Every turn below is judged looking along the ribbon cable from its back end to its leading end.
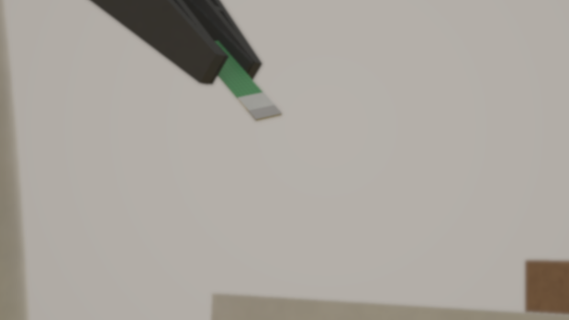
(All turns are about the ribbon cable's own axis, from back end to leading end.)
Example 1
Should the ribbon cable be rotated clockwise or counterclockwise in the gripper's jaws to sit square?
Counterclockwise
